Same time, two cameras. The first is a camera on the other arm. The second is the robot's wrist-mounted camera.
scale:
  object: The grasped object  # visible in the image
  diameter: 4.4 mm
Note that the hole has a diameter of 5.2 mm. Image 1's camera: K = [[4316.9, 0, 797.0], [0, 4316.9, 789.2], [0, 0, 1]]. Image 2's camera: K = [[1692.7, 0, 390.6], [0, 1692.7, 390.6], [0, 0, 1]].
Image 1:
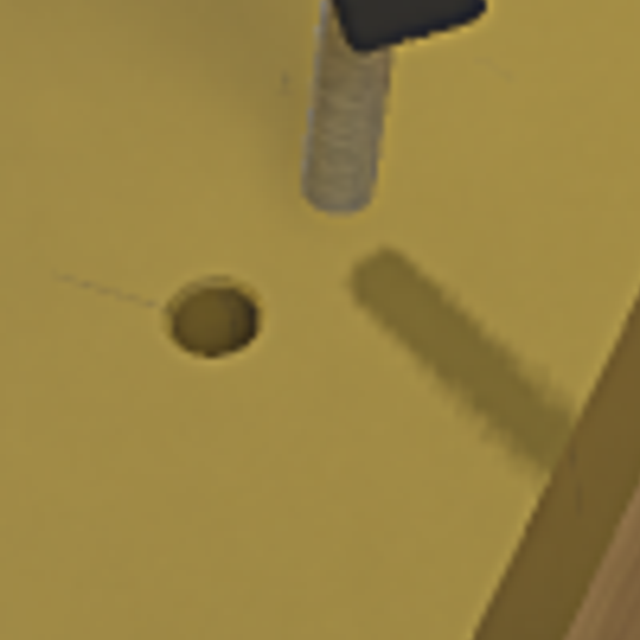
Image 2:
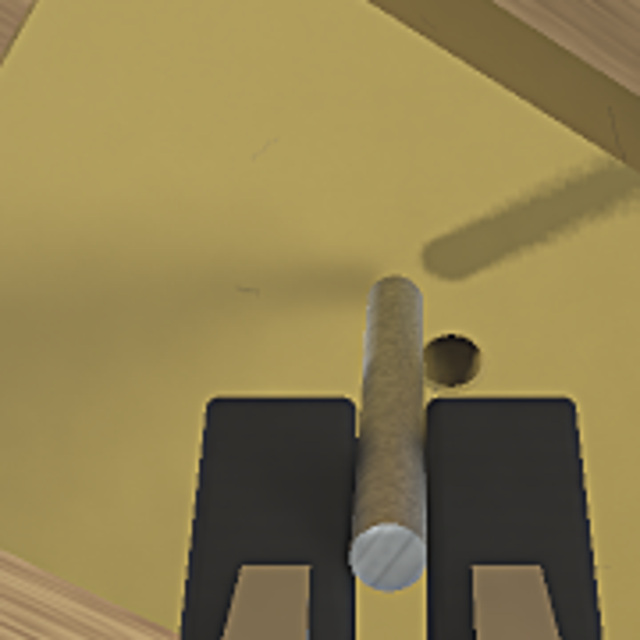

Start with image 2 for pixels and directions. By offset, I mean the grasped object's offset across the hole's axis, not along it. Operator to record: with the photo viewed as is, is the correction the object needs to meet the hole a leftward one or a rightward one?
Rightward
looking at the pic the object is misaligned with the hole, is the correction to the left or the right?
to the right
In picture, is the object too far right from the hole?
No
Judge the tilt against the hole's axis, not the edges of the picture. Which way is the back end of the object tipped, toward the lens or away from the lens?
Toward the lens
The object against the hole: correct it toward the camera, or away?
away
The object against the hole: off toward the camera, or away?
toward the camera
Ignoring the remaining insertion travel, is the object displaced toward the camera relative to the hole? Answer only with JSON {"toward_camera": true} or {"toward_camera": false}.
{"toward_camera": true}
